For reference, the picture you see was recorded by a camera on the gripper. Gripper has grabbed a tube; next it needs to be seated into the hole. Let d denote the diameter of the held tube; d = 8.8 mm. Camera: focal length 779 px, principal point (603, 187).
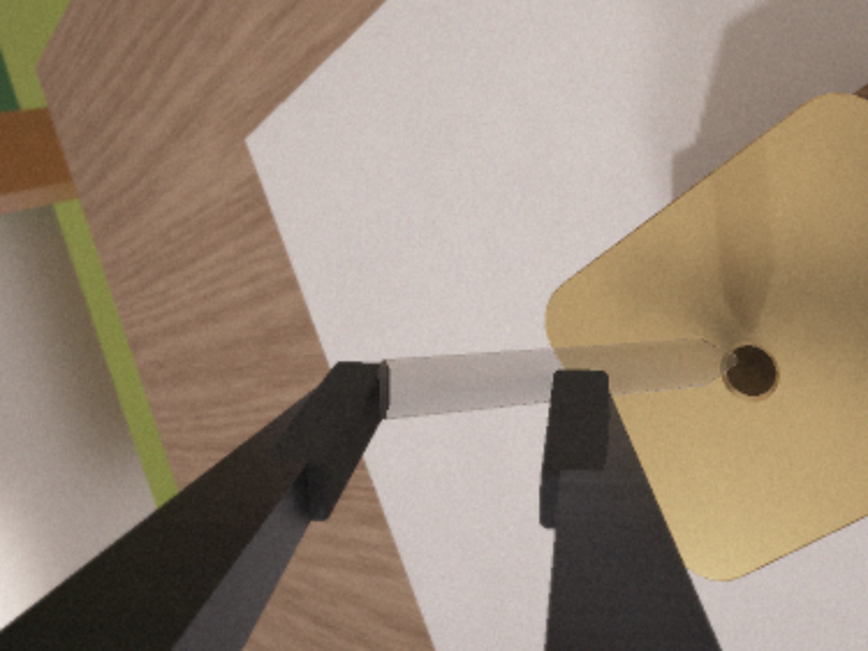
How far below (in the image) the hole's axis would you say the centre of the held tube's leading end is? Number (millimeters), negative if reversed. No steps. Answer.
-3
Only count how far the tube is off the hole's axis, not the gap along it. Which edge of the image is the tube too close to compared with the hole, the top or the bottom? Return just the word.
top
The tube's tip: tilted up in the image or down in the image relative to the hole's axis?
down
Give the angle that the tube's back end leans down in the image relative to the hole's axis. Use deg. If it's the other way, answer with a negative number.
-3
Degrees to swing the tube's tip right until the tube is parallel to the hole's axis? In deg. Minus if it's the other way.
-34
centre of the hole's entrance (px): (749, 372)
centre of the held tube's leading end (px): (733, 359)
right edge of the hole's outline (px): (774, 375)
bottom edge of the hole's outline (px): (749, 397)
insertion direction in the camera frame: [0.44, -0.03, 0.90]
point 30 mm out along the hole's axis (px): (699, 417)
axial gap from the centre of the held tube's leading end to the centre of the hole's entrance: 4 mm
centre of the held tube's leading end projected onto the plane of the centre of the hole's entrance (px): (739, 354)
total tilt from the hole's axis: 34°
